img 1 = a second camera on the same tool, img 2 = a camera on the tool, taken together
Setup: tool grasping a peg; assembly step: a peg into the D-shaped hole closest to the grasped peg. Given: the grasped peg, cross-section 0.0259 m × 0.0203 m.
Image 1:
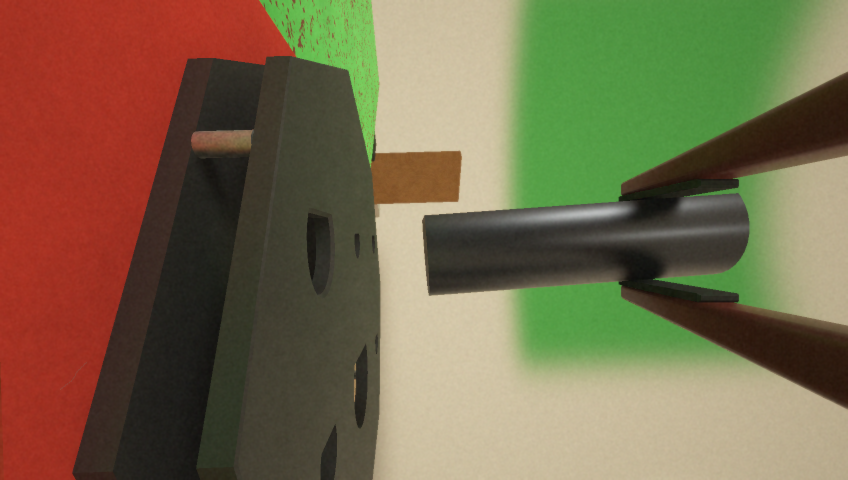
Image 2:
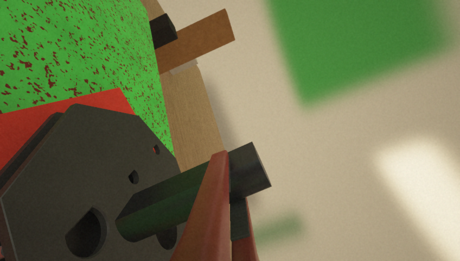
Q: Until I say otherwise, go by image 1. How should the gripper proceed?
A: Swing the peg's tail end 2 degrees toward the bottom of the picture, pivoting on its tip. Shift the peg 1.4 mm toward the top of the picture. Then guide it straight in.
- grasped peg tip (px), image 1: (425, 246)
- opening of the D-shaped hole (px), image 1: (322, 243)
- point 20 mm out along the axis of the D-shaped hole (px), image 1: (399, 241)
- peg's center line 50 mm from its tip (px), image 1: (612, 232)
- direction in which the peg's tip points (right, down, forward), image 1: [-1.00, 0.07, -0.03]
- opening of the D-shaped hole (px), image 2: (89, 230)
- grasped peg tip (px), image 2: (132, 216)
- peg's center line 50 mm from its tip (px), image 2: (215, 180)
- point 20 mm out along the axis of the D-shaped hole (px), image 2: (120, 218)
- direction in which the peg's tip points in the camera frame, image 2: [-0.90, 0.41, 0.11]
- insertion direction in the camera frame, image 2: [-0.92, 0.37, 0.12]
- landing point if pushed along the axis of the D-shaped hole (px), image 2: (91, 232)
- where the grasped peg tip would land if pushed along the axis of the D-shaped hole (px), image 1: (322, 249)

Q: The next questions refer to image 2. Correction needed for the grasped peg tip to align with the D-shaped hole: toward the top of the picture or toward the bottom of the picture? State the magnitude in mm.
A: up, 1.3 mm
